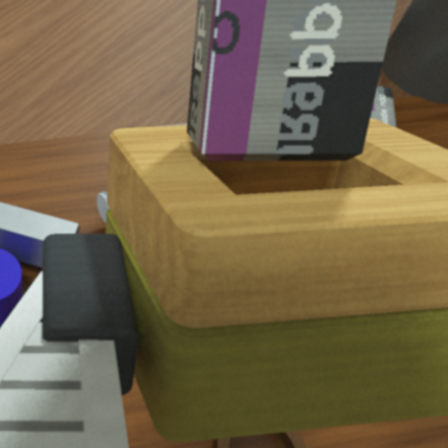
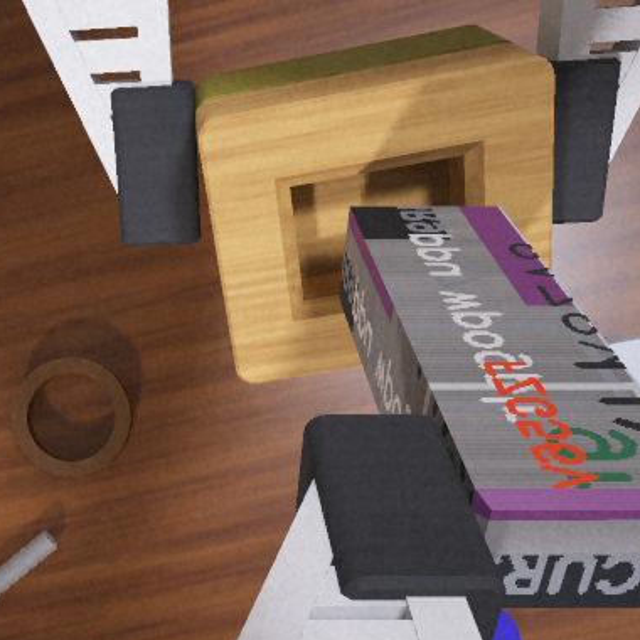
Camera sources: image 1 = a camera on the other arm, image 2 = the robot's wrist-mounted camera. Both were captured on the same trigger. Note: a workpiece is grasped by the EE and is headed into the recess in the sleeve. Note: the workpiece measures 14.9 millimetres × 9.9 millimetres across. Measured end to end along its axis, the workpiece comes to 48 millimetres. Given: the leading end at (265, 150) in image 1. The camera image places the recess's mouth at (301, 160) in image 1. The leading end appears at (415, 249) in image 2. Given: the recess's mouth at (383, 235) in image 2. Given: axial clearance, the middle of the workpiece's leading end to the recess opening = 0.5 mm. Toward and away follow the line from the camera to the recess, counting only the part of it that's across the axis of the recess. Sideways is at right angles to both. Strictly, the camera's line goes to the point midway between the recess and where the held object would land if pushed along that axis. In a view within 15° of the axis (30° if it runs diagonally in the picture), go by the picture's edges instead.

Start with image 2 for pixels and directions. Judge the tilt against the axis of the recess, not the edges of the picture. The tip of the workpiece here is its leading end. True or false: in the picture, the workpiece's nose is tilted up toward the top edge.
True
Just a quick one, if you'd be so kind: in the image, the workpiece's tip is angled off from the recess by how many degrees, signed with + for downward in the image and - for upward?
-4°
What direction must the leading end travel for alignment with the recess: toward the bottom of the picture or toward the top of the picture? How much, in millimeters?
1.3 mm up
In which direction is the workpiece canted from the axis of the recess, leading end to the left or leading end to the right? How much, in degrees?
1° left
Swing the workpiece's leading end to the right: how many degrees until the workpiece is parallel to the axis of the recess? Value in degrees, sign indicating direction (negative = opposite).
1
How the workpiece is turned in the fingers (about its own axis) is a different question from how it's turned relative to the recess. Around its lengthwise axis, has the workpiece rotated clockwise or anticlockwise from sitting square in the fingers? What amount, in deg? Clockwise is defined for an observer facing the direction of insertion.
0°
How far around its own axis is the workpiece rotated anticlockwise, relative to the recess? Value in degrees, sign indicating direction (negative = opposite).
-11
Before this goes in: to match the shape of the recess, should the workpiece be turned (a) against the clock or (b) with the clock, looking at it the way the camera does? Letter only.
a
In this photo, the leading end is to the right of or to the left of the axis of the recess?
Right
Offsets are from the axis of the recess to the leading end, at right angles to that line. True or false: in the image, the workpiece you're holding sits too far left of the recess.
False
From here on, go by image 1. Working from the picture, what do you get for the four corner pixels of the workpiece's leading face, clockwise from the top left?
(195, 142), (316, 141), (346, 160), (208, 160)
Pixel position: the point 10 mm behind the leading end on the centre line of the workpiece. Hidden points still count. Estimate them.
(280, 48)
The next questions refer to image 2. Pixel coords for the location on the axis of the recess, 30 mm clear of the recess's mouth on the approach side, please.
(458, 361)
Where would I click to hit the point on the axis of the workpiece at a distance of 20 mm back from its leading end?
(466, 344)
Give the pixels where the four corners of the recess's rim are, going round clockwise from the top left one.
(291, 191), (468, 158), (471, 277), (305, 306)
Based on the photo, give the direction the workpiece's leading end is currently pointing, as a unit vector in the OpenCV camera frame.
[-0.01, -0.58, 0.82]
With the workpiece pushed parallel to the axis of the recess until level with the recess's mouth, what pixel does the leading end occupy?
(414, 248)
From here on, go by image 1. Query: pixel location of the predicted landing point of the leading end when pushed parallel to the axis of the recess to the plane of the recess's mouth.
(264, 155)
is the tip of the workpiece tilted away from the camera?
no
